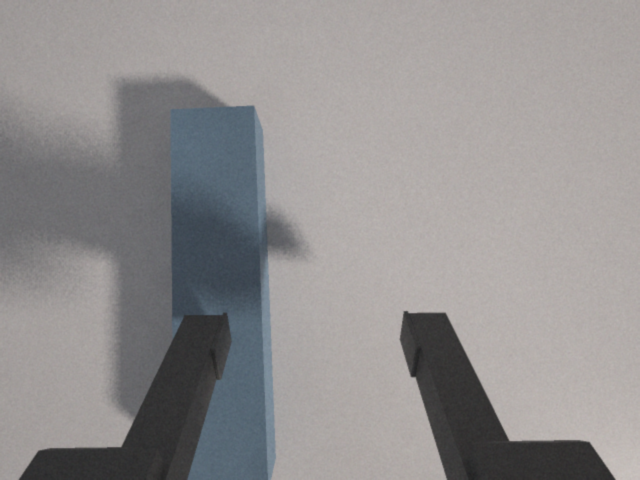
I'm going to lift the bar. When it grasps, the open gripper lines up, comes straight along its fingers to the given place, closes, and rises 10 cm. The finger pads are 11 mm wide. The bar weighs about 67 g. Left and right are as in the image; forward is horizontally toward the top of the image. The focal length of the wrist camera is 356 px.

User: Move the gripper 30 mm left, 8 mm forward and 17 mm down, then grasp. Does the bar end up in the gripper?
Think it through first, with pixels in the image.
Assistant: Open fingertips: [154, 297] and [302, 295]
Their height above the table: 13 mm
Way in: clear.
The fingers overlap it by 14 mm from their tips.
Width at the pads: 29 mm
Once gripped, the pads press on it head-on.
Weight: about 67 g
Center of mass: [224, 288]
The pads can hold that.
Answer: Yes.
